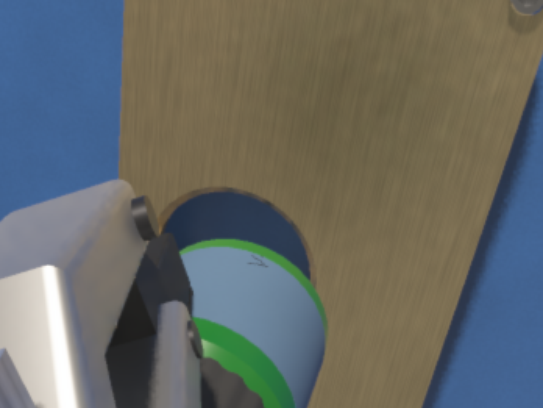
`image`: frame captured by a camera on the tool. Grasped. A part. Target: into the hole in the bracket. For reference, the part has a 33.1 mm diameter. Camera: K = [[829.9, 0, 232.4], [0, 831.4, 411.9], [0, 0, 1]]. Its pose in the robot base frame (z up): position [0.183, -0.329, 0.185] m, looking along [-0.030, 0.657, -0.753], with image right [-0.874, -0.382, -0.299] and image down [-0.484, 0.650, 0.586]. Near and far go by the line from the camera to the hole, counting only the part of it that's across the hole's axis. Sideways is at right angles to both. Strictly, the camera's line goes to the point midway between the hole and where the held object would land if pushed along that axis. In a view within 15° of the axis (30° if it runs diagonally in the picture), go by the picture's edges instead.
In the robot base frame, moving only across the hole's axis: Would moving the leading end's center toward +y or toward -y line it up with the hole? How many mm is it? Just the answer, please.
+y, 22.8 mm
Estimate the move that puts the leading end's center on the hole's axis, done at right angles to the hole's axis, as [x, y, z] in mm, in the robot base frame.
[8.5, 22.8, 0.0]
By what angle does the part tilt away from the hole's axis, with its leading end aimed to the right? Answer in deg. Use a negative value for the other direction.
-1
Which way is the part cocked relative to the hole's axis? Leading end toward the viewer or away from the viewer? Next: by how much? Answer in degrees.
Away, 2°
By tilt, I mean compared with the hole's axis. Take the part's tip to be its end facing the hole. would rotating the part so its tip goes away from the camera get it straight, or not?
no
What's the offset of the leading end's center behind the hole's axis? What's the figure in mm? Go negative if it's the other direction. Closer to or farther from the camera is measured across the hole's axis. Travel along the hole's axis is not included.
-23.3
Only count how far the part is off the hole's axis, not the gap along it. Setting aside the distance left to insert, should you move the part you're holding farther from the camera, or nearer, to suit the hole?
Farther
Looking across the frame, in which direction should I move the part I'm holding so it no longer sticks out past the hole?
To the left.
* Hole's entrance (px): (229, 272)
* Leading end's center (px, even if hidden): (239, 320)
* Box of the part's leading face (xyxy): [162, 245, 318, 388]
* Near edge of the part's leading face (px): (278, 259)
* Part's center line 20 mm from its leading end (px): (206, 382)
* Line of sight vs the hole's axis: 33°
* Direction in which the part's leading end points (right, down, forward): [0.27, -0.58, 0.77]
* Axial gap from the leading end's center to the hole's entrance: 47.6 mm
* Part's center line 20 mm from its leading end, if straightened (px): (202, 383)
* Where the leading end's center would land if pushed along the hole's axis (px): (302, 212)
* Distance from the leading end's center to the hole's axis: 24.3 mm
